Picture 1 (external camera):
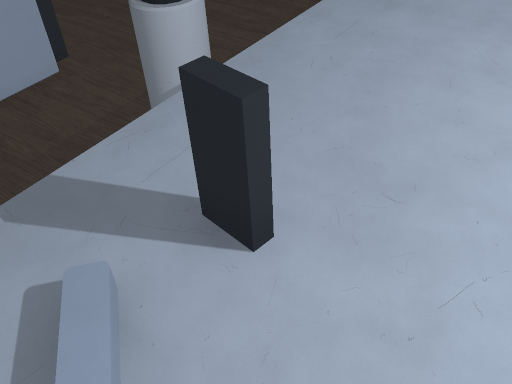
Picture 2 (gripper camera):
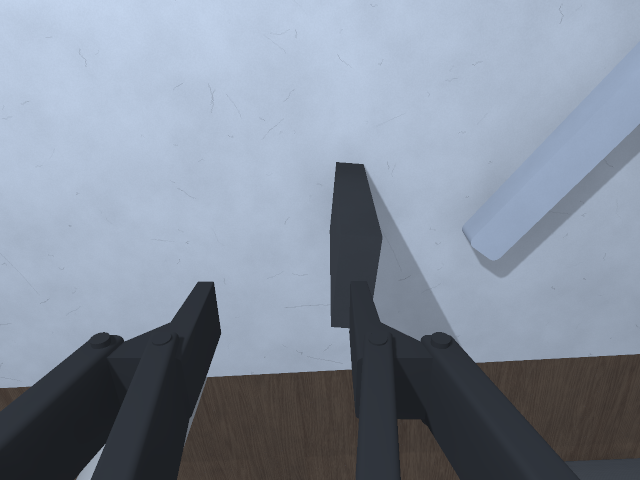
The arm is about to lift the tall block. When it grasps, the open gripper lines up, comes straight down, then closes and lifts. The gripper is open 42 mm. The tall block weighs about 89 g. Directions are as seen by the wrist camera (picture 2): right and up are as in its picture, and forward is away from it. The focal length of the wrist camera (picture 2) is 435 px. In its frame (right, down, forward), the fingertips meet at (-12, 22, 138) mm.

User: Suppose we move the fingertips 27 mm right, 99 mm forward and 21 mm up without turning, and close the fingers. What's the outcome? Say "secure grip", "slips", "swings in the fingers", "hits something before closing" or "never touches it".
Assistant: secure grip

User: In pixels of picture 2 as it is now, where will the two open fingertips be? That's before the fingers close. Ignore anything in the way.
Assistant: (309, 241) and (386, 240)

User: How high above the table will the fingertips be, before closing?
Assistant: 66 mm

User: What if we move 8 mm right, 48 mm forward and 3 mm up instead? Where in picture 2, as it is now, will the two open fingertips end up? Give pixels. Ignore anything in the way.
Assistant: (264, 283) and (361, 283)

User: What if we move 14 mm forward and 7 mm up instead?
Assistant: (227, 281) and (346, 281)

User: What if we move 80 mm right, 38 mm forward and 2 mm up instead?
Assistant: (437, 288) and (541, 288)
